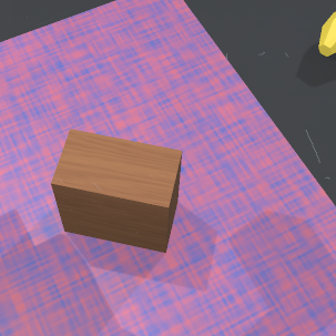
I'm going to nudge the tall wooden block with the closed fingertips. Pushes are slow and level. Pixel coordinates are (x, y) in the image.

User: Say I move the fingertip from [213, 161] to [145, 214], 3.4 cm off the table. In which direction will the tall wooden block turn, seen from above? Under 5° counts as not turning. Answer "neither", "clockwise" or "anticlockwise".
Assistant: clockwise
